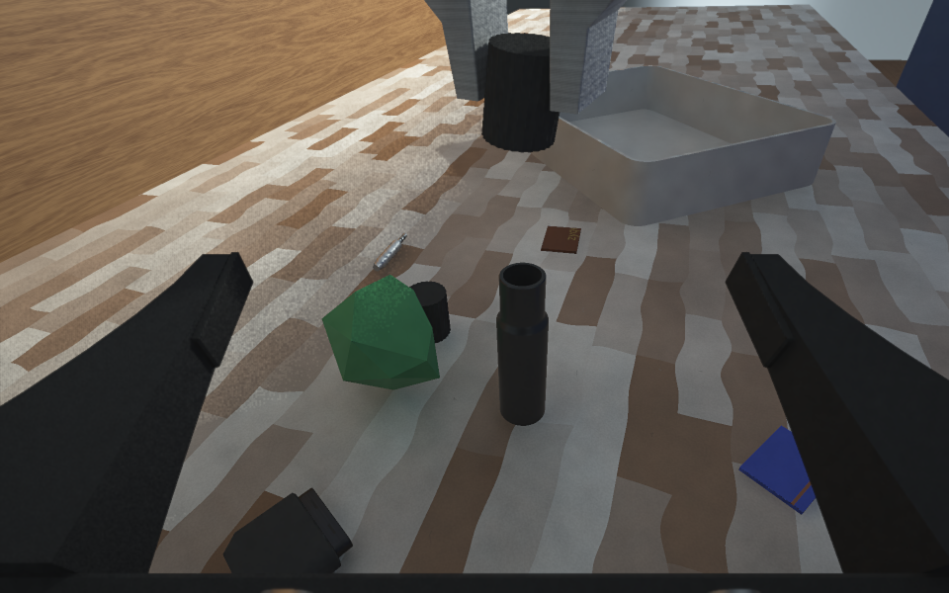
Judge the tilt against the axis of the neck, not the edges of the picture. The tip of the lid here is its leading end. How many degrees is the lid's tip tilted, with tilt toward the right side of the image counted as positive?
-7°
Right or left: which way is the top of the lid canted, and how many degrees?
Right, 7 degrees
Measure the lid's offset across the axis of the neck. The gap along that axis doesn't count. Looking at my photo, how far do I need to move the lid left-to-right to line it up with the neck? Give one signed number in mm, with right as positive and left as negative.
+1.3 mm
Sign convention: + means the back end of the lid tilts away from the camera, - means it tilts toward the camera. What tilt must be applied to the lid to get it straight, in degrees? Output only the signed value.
+4
